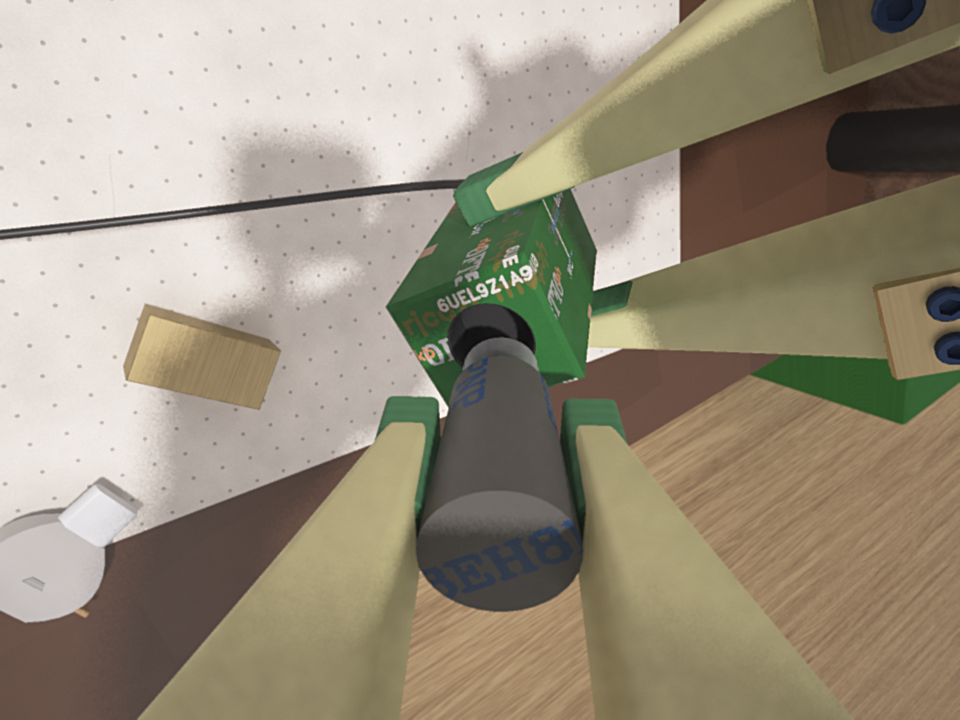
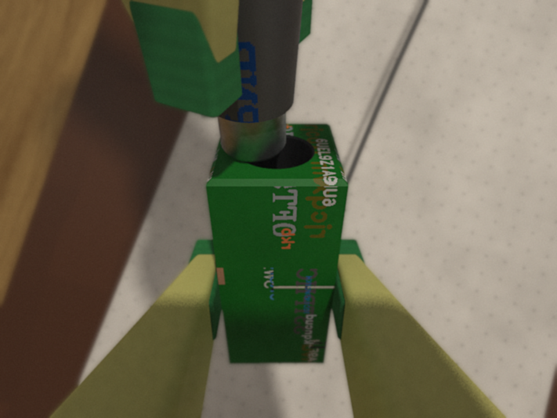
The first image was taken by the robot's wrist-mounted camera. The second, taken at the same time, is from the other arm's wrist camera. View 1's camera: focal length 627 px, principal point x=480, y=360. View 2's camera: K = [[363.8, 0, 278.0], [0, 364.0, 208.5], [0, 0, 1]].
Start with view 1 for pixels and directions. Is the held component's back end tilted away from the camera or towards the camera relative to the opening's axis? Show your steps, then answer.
Tip at x=500, y=369
30 mm back along its center line: x=499, y=492
If it were straight, that would be at x=461, y=502
The difference has a component of 18.8 px towards the camera
At about 5.72 px/mm, that's 18.8 / 5.72 = 3.3 mm
Its back end leans asin(3.3 / 30) = 6° that way, so its tip points away from the camera
So: Towards
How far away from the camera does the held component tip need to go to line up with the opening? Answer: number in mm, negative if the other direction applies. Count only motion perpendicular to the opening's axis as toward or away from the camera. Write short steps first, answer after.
View 1: tip at x=500, y=369, opening at x=491, y=343
View 2: tip at x=253, y=142, opening at x=276, y=150
Let g be the gap along the axis, d the offset away from view 1's camera, and s the offset to the right in view 1
s ≈ 2.8 mm
In view 1 it looks 3.5 mm out along the axis: 0.55 g + 0.84 d - 0.02 s = 3.5
In view 2 it looks 1.4 mm out along the axis: 0.89 g + 0.3 d - 0.34 s = 1.4
Solving: g = 1.6 mm, d = 3.2 mm
So: -3.2
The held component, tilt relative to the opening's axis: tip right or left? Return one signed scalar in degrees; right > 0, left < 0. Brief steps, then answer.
Tip at x=500, y=369
30 mm back along its center line: x=499, y=492
If it were straight, that would be at x=461, y=502
The difference has a component of 33.1 px right
At about 8.17 px/mm, that's 33.1 / 8.17 = 4.1 mm
Its back end leans asin(4.1 / 30) = 8° that way, so its tip points left
So: -8
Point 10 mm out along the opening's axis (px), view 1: x=479, y=377
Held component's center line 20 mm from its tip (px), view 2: x=246, y=31
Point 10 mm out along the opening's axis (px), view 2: x=276, y=98
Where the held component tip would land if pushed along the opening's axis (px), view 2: x=253, y=150
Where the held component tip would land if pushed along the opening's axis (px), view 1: x=502, y=364
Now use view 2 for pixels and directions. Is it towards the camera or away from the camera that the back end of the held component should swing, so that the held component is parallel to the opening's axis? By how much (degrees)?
Away, 10 degrees
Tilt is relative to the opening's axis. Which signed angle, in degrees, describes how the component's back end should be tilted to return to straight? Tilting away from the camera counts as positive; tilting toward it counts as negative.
+10°
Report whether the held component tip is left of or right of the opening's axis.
Left
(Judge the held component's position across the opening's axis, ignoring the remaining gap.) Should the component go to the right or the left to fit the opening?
It should go to the right.
